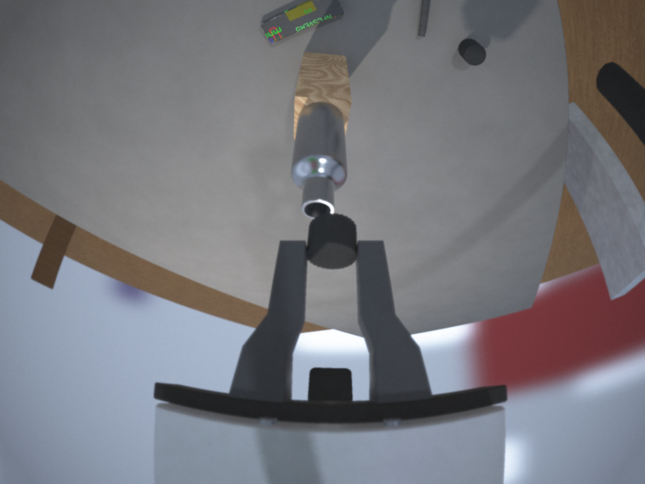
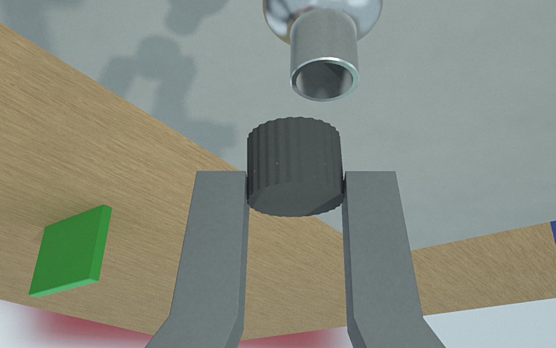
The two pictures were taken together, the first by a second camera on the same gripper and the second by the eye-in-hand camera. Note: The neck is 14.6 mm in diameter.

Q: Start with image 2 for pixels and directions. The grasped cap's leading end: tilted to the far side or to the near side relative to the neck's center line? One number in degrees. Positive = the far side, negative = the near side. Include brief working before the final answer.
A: Leading end at [293, 140]
10 mm back along its center line: [295, 184]
If it were straight, that would be at [293, 183]
The difference has a component of 1.9 px to the far side
At about 2.34 px/mm, that's 1.9 / 2.34 = 0.8 mm
Its back end leans asin(0.8 / 10) = 5° that way, so its leading end points to the near side
Final answer: -5
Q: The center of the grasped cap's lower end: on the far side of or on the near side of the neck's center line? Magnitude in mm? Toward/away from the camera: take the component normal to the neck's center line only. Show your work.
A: Image 2: leading end at [293, 140], neck at [324, 81]
Image 1: leading end at [332, 228], neck at [317, 210]
Let g be the gap along the axis, d the offset away from image 2's camera, and s the offset to the right in image 2
s ≈ -6.7 mm
In image 2 it looks 11.5 mm out along the axis: 0.78 g + 0.62 d + 0.02 s = 11.5
In image 1 it looks 7.0 mm out along the axis: 0.8 g - 0.59 d + 0.06 s = 7.0
Solving: g = 12.0 mm, d = 3.7 mm
Final answer: Far side, 3.7 mm
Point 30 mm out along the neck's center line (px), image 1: [315, 273]
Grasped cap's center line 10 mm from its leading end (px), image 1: [331, 249]
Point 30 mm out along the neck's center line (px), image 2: [328, 212]
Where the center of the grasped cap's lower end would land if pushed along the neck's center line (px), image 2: [293, 93]
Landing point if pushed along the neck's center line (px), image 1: [332, 204]
